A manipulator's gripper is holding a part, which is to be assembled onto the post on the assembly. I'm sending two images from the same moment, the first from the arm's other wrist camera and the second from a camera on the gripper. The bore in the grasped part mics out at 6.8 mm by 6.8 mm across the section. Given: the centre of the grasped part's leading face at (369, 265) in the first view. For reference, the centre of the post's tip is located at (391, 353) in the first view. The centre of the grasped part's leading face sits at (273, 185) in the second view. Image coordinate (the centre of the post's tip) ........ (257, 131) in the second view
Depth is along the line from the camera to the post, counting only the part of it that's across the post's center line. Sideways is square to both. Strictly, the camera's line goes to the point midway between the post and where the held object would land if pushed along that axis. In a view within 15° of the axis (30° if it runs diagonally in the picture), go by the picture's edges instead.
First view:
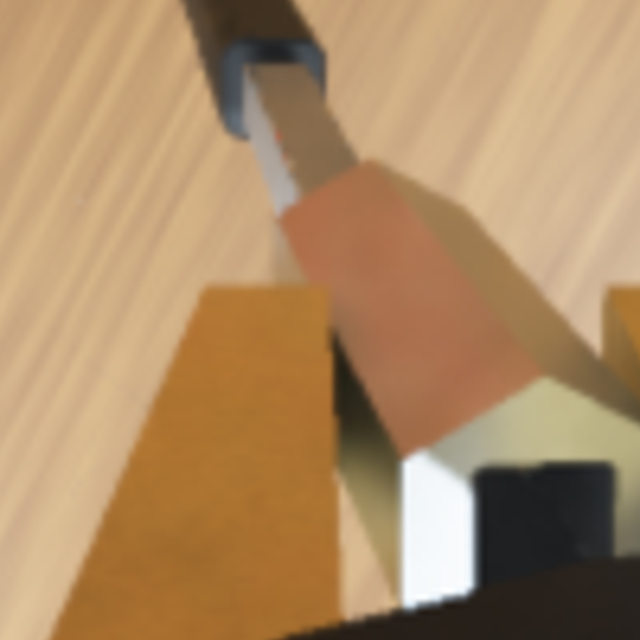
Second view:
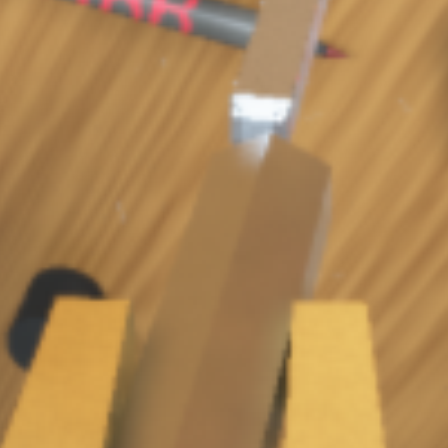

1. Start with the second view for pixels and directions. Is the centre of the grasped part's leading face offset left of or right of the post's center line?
Right
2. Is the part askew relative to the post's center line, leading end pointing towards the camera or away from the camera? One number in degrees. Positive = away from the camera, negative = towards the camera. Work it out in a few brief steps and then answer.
If it were straight, the part would be seen about 38° from end-on
It's seen about 41° from end-on
Its tail end leans 41 - 38 = 3° away from the camera, so its leading end points towards the camera
Answer: -3
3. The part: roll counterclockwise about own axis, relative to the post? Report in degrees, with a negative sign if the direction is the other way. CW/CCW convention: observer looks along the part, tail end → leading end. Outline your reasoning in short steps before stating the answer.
Across its leading end, its midline runs from (214, 179) to (332, 191)
Matched to the post, that would run from (214, 177) to (332, 192)
So it's rolled about 2° counterclockwise
Answer: +2
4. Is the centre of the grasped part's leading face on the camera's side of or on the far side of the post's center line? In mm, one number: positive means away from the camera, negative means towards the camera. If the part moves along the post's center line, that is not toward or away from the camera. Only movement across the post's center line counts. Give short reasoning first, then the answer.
The second view: leading end at (273, 185), post at (257, 131)
The first view: leading end at (369, 265), post at (391, 353)
Let g be the gap along the axis, d the offset away from the second view's camera, and s the offset to the right in the second view
s ≈ 3.1 mm
In the second view it looks 5.1 mm out along the axis: 0.59 g + 0.81 d - 0.01 s = 5.1
In the first view it looks -5.8 mm out along the axis: 0.37 g - 0.74 d - 0.56 s = -5.8
Solving: g = 0.7 mm, d = 5.8 mm
Answer: +5.8
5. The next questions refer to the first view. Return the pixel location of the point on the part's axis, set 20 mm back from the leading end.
(429, 357)
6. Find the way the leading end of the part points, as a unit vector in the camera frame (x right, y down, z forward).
[-0.14, -0.17, 0.98]
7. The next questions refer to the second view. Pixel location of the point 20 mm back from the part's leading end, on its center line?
(235, 313)
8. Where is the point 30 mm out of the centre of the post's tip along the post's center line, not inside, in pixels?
(201, 320)
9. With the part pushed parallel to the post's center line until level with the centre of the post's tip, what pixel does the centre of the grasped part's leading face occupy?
(274, 181)
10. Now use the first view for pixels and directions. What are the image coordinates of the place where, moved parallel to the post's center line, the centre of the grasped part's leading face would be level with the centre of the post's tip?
(368, 262)
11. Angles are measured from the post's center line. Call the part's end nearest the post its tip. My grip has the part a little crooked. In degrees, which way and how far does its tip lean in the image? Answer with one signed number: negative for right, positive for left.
2°
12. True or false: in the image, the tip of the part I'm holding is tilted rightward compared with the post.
False
